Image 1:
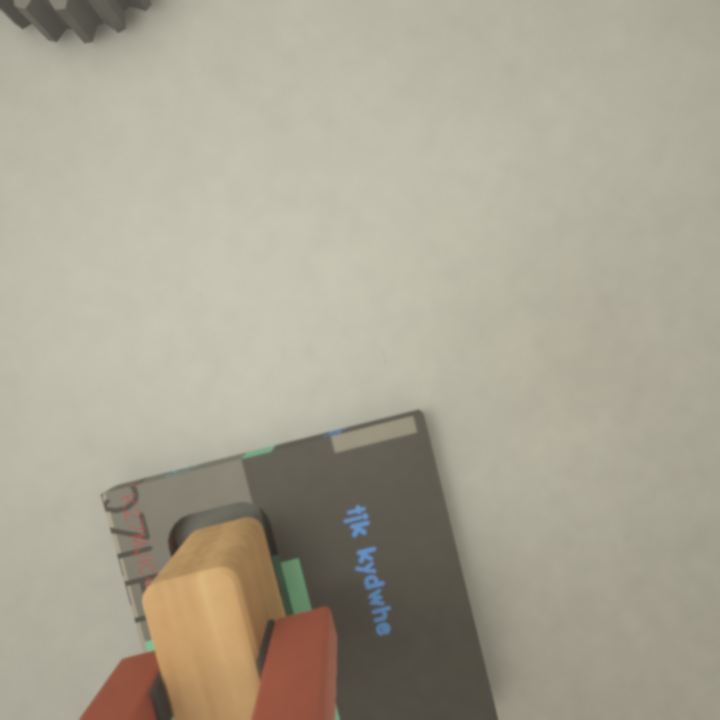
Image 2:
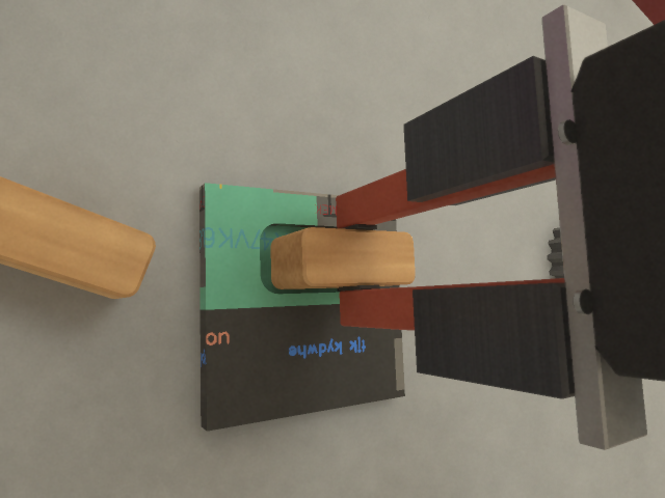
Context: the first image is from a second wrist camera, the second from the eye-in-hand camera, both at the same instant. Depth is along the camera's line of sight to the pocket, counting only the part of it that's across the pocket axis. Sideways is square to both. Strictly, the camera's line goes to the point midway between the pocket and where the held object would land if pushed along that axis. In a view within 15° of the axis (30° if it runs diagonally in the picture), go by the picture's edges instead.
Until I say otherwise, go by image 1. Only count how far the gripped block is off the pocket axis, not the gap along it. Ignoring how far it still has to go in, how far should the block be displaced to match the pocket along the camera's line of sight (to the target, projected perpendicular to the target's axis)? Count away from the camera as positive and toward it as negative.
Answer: +1 mm
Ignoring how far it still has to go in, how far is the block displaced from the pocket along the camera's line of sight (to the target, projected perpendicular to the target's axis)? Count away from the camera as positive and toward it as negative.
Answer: -1 mm
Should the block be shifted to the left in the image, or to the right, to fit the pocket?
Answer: It should be shifted to the left.
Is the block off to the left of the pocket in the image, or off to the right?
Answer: It's off to the right.
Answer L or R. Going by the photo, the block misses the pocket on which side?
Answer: R
